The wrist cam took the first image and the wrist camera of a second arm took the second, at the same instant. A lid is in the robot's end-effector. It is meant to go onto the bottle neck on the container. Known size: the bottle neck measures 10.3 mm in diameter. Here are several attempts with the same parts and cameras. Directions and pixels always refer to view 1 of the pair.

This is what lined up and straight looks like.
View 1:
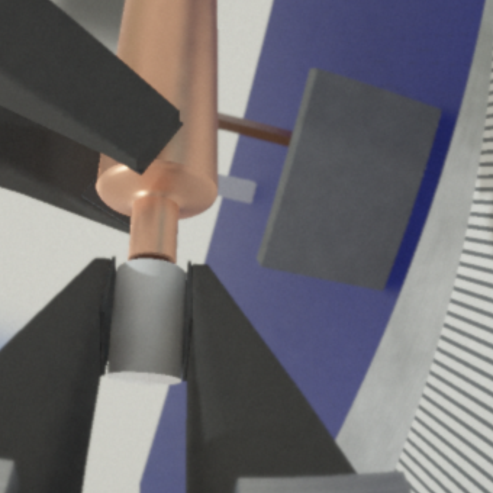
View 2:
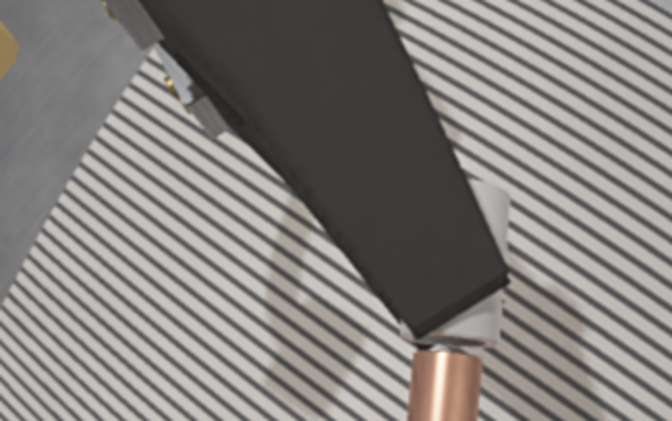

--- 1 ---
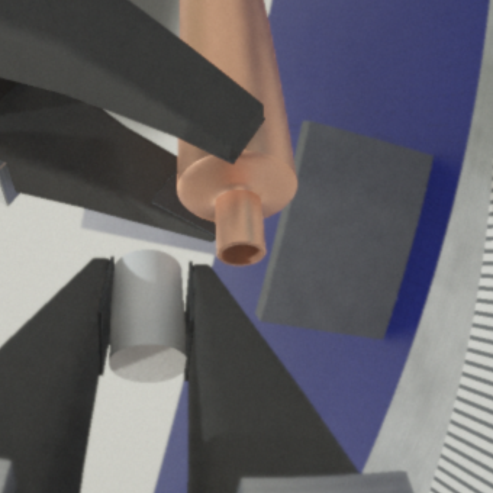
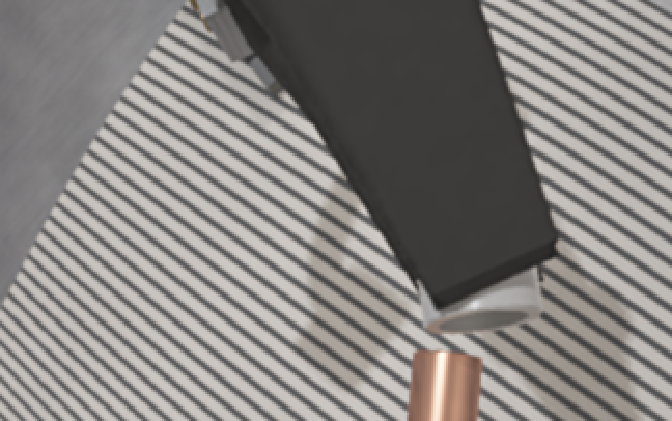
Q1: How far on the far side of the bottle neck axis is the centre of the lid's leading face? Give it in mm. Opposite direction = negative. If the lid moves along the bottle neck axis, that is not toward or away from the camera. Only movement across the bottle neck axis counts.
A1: 3
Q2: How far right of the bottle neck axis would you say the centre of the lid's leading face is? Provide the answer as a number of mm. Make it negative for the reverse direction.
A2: -20
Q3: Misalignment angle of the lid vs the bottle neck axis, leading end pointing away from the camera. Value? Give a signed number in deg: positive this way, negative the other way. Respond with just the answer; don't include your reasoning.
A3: 12
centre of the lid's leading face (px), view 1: (147, 271)
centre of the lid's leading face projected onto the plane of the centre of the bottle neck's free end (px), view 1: (147, 261)

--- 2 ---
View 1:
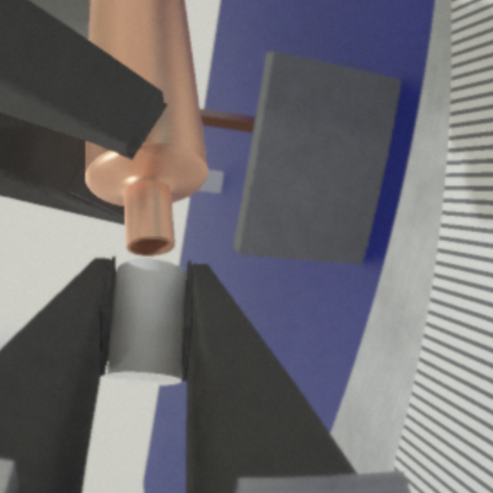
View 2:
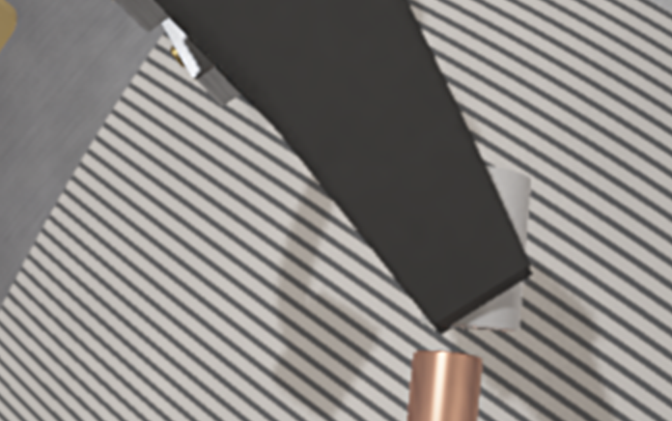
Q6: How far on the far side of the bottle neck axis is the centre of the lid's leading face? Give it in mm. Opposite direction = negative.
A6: 3
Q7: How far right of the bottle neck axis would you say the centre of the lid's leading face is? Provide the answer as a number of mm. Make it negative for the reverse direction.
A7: 0
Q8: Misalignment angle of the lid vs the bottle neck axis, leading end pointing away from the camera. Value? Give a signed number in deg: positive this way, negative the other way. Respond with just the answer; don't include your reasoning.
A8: 0
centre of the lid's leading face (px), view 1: (151, 271)
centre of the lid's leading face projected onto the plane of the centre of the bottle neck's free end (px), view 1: (150, 252)

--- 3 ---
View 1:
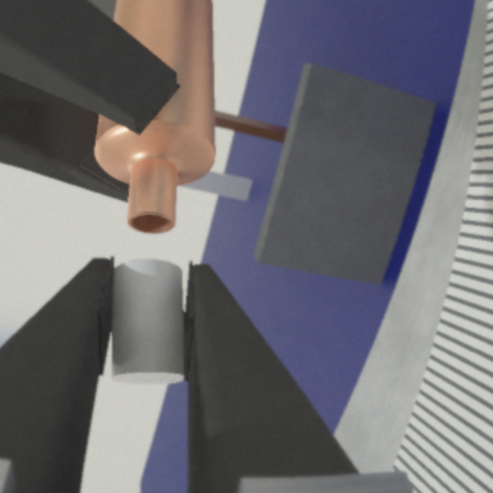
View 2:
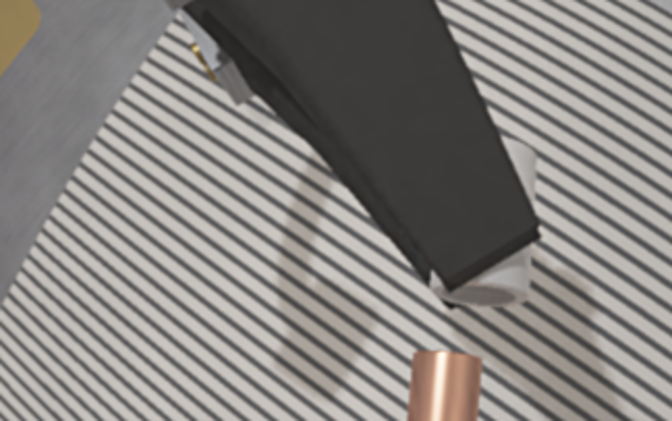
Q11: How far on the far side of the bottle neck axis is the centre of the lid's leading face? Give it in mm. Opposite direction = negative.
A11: 4
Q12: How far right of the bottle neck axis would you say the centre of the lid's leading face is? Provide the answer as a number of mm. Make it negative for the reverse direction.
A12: 0
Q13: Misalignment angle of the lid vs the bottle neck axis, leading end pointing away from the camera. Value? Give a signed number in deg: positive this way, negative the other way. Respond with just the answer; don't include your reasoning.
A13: 0
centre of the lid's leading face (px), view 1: (147, 271)
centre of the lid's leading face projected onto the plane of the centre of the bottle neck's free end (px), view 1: (149, 231)

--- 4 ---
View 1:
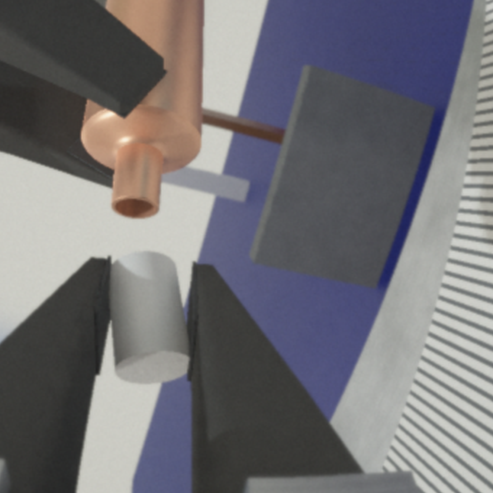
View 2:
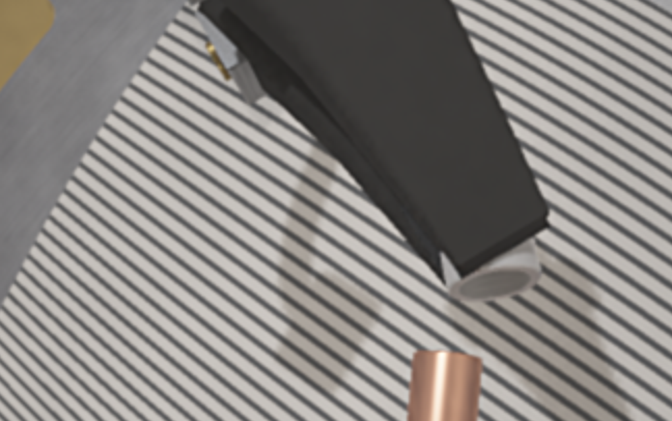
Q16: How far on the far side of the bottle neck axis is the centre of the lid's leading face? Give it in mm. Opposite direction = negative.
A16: 6
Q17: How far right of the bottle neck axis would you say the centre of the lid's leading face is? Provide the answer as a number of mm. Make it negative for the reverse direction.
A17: 3
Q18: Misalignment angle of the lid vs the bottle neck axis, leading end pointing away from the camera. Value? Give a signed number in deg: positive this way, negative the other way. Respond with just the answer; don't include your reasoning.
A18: 15
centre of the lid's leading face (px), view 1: (142, 271)
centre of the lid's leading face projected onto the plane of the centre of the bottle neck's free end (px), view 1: (145, 222)
